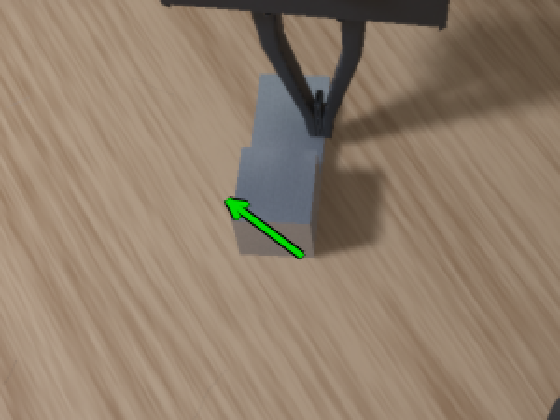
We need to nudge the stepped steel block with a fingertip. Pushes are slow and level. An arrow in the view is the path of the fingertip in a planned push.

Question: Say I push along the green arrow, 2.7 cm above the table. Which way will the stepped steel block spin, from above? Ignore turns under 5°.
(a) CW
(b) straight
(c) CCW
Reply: a
